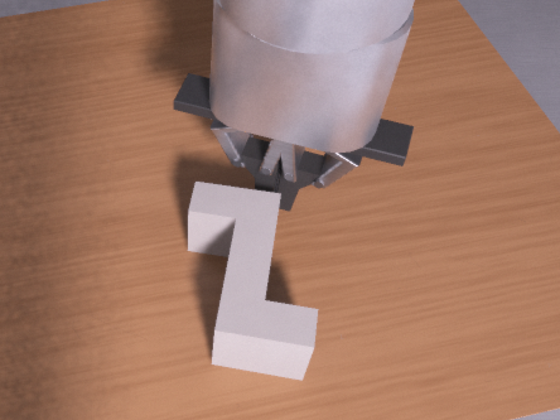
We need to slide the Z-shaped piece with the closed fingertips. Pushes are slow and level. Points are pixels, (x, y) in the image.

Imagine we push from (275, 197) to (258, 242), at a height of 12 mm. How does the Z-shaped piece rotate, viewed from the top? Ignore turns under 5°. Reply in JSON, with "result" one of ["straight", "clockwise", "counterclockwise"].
{"result": "straight"}
